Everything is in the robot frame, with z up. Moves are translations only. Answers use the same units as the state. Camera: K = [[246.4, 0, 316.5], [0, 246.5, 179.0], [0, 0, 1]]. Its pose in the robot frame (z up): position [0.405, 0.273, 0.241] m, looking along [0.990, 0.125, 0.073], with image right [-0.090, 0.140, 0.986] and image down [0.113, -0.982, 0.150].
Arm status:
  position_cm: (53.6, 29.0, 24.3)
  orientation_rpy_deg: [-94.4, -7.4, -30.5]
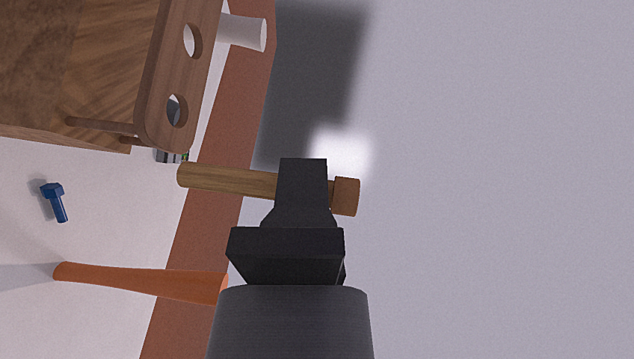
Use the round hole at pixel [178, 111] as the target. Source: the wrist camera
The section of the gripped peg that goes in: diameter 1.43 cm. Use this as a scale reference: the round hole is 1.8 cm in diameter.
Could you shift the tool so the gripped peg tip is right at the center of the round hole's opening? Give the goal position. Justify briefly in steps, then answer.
Now at (53.6, 29.0, 24.3)
Move by (-0.6, 3.2, -0.8)
x: 53.6 - 0.6 = 53.0
y: 29.0 + 3.2 = 32.2
z: 24.3 - 0.8 = 23.5
=> (53.0, 32.2, 23.5)
